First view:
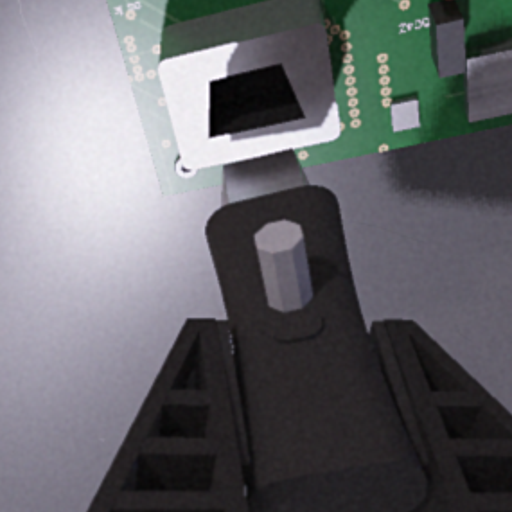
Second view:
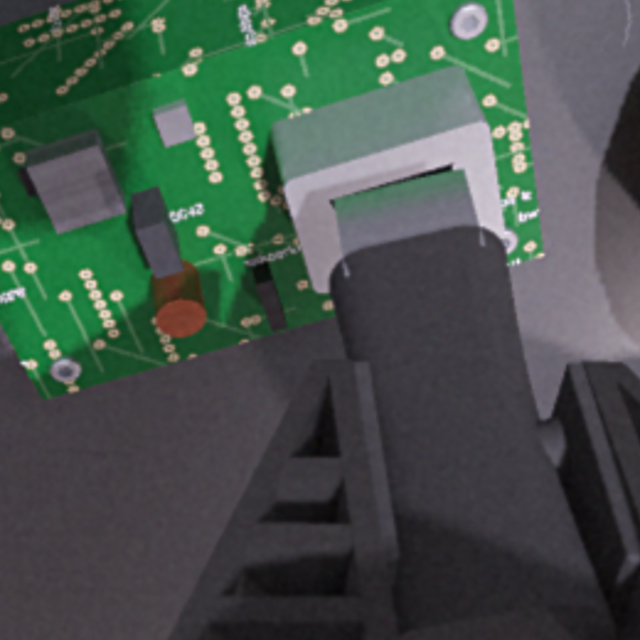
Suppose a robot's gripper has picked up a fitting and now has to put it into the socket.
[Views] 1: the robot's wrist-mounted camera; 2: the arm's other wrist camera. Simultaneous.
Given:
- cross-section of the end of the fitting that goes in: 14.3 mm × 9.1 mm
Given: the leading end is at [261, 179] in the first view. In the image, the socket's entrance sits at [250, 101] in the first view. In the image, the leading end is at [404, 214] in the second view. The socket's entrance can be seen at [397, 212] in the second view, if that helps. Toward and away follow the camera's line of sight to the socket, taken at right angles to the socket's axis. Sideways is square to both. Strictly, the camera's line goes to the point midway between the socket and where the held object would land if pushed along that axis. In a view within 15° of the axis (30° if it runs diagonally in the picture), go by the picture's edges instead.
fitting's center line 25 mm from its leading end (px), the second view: [436, 367]
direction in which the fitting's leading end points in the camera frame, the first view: [0.00, -0.72, 0.69]
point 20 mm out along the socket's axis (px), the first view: [255, 173]
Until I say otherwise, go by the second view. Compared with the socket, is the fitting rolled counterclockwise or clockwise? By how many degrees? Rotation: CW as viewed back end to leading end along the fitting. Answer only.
1° clockwise
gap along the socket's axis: 10 mm
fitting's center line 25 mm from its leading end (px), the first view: [287, 290]
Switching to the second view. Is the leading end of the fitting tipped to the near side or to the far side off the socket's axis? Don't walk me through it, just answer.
far side
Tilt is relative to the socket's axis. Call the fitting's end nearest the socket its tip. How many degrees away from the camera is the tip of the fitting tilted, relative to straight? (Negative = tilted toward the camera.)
4°
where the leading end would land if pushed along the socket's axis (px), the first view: [259, 145]
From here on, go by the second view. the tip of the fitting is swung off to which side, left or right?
right
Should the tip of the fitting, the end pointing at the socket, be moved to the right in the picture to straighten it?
No
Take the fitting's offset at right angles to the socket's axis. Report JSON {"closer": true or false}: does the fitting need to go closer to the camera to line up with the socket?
{"closer": false}
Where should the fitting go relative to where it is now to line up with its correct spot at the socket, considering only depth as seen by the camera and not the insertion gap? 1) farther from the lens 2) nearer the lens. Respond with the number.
1
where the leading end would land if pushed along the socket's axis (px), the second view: [386, 162]
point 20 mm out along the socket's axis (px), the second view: [435, 325]
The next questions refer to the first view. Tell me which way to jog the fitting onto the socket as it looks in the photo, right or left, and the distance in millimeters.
Left, 1 millimeter
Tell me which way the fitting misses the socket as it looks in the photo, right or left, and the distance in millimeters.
Right, 1 millimeter
